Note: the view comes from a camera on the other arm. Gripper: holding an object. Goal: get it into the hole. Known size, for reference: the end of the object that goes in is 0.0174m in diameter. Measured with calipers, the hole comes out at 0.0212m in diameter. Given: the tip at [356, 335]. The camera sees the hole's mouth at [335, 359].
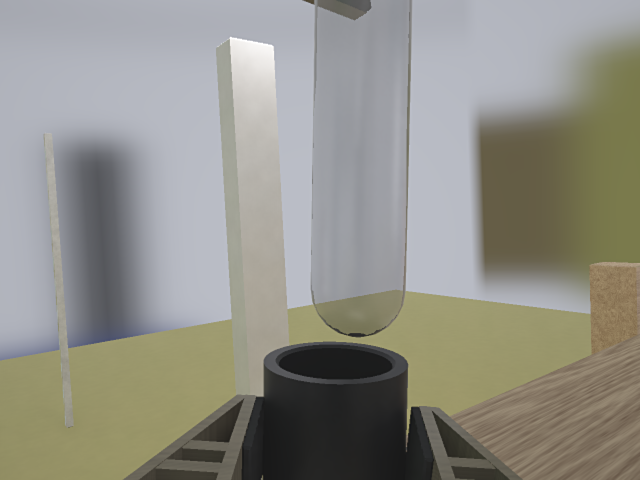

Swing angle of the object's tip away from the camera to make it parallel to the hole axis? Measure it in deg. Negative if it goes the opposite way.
0.0
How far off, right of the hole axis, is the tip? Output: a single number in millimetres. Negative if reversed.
3.9
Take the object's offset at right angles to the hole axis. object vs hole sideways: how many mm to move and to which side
3.9 mm, left
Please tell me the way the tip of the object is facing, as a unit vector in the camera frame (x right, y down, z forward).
[-0.01, 1.00, 0.05]
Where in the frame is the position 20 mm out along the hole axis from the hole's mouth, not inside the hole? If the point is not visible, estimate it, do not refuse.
[337, 253]
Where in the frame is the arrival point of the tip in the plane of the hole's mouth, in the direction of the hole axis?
[356, 361]
